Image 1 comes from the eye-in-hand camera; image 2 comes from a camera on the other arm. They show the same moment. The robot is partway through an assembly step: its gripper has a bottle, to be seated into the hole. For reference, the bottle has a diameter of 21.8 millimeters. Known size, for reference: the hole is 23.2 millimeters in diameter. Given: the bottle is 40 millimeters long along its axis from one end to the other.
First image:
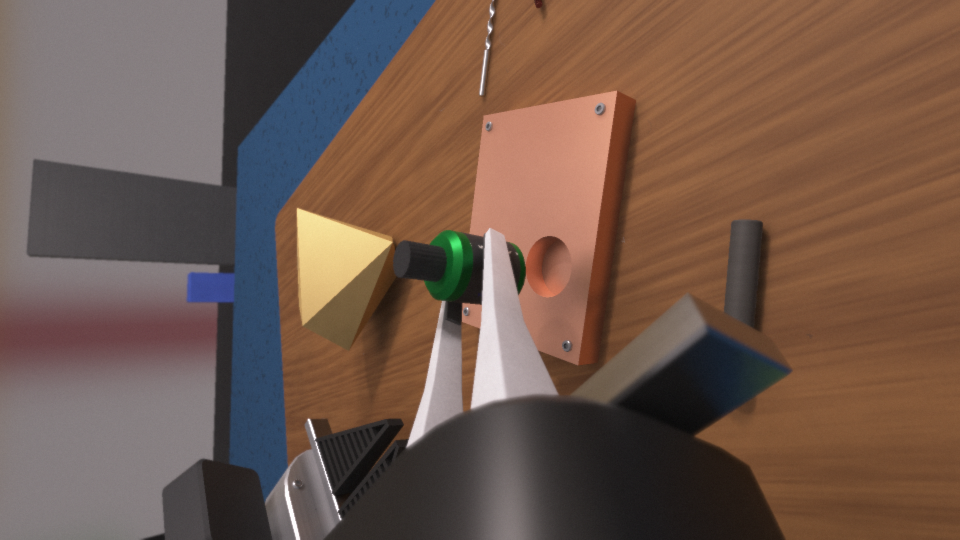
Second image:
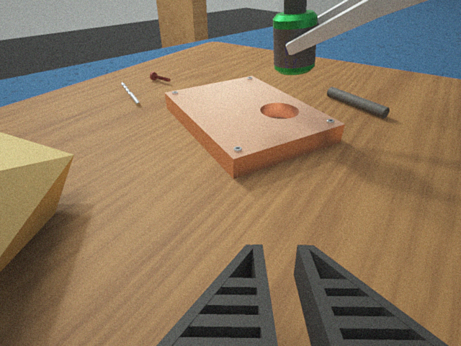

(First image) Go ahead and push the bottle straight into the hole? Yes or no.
No. Swing the bottle's tail end 4 degrees down in the image and 4 degrees towards the camera, pivoting on its leading end. Move the bottle 3.8 mm up in the image and 4.2 mm away from the camera. Then slide it straight in.
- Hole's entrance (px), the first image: (547,266)
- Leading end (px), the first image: (508,274)
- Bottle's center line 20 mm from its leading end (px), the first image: (459,267)
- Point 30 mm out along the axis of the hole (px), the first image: (487,262)
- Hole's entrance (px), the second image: (279,110)
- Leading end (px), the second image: (294,70)
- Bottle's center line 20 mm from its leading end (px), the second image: (294,30)
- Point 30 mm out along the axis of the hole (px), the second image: (284,58)
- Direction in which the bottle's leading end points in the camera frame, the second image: [0.11, 0.82, 0.57]
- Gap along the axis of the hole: 23.9 mm
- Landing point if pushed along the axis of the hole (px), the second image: (289,110)
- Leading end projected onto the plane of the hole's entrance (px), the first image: (555,277)
